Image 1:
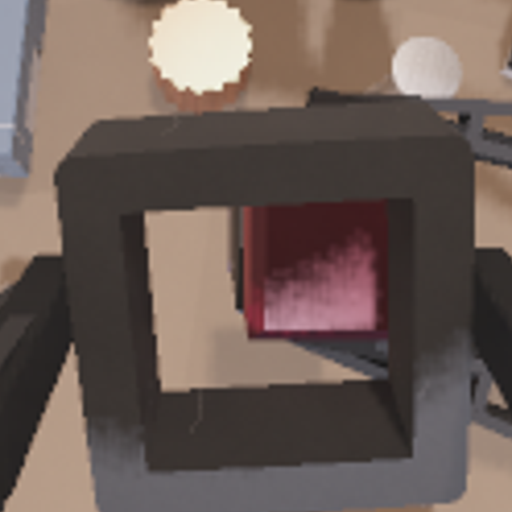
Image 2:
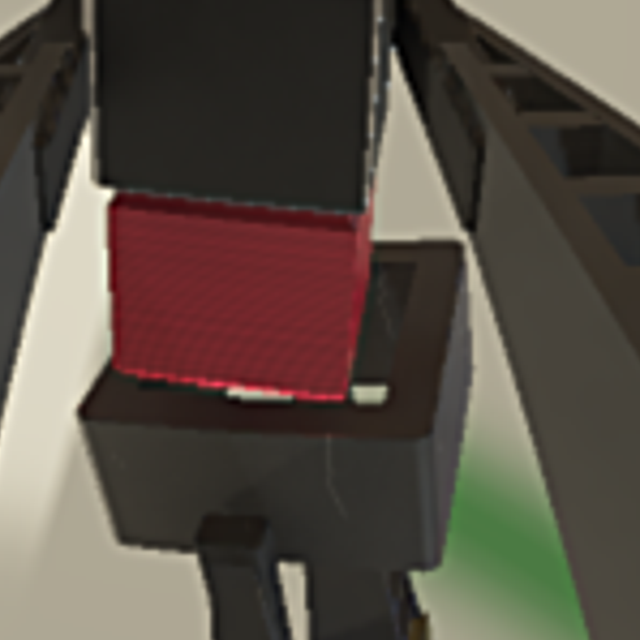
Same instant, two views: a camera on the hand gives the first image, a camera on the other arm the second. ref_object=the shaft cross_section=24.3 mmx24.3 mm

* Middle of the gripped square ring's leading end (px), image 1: (269, 276)
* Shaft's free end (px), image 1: (346, 250)
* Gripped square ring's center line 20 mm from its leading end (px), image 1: (273, 338)
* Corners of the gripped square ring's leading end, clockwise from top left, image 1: (84, 120), (435, 100), (435, 417), (119, 434)
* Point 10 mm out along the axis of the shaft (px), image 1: (358, 262)
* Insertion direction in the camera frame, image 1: [-0.01, -0.19, 0.98]
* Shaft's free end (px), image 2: (249, 335)
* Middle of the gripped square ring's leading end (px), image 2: (285, 324)
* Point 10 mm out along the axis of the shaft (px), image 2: (248, 404)
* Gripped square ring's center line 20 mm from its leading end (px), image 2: (305, 445)
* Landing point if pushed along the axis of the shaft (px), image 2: (286, 292)
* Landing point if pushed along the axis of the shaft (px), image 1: (267, 270)
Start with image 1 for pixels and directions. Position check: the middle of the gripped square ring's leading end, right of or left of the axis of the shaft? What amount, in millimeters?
Left, 10 mm
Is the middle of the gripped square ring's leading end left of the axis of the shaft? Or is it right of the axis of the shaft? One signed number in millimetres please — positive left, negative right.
10
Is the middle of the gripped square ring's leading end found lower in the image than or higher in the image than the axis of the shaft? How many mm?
Lower, 3 mm
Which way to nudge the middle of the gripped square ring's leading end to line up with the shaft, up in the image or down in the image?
Up
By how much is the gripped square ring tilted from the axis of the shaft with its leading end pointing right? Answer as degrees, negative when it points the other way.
2
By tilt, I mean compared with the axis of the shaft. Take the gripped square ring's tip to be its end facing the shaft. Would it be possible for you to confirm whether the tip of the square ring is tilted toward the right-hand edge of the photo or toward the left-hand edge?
It is tilted toward the right-hand edge.
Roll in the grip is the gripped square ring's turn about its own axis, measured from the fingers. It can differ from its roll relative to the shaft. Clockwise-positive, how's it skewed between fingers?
-2°
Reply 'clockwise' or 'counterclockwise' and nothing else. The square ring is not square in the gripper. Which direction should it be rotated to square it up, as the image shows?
clockwise
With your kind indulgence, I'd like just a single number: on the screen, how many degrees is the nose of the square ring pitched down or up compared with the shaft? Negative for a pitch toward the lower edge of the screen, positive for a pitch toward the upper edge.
+9°
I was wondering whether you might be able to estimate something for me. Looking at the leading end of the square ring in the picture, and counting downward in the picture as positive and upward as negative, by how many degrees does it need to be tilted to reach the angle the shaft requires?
+9°
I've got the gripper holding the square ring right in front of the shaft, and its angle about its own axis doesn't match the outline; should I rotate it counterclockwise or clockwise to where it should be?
Rotate it 4° clockwise.
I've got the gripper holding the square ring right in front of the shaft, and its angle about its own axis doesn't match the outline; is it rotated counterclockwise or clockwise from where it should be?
It's rotated 4° counterclockwise from where it should be.
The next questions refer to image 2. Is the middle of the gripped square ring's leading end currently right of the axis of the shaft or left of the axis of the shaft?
Right
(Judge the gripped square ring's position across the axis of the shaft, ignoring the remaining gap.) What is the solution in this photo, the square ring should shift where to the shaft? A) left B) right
A
